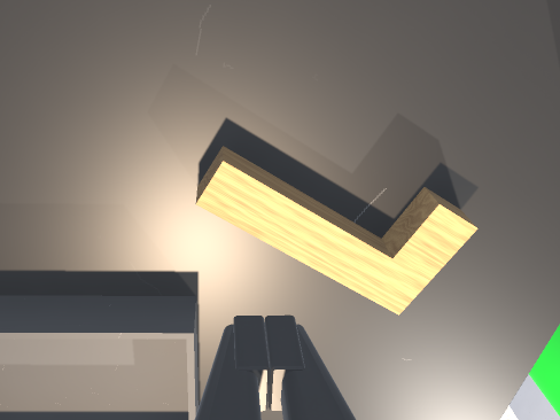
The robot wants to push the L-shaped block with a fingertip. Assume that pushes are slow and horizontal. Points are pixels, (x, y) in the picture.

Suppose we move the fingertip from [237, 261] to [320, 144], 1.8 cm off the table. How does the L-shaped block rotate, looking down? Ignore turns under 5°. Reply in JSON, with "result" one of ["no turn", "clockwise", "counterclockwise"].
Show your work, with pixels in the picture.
In the picture, it goes mostly up.
The center of mass is at [339, 234]. Projected to the push's height, it's at [341, 239].
The push's line passes left of the center of mass.
Pushing up, left of the center of mass, turns it clockwise.
Answer: {"result": "clockwise"}
